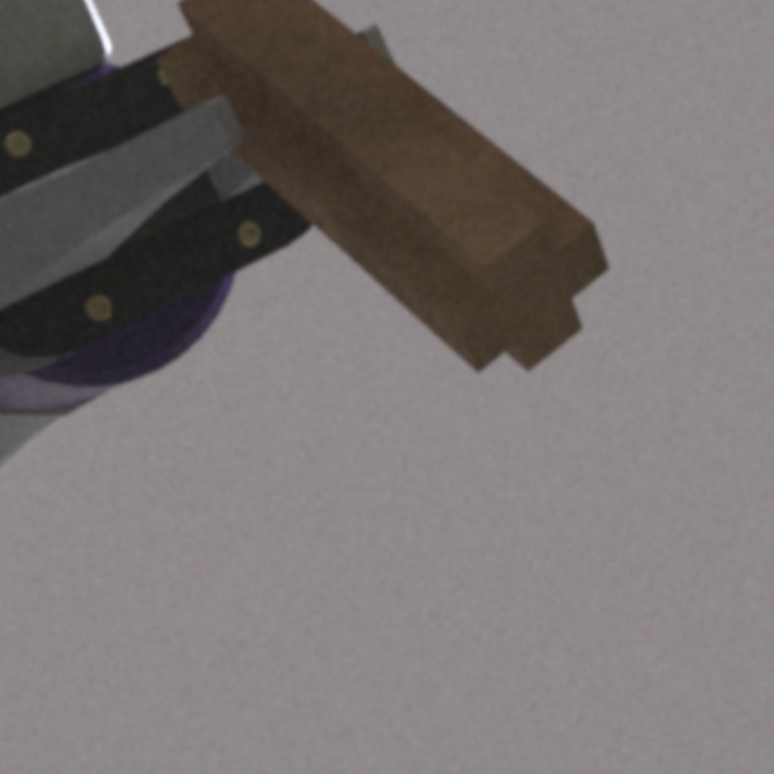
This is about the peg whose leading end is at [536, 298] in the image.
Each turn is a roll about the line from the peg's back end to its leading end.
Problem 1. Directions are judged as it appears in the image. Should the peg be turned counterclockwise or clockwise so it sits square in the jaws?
clockwise
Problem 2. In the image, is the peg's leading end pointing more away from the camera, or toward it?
toward
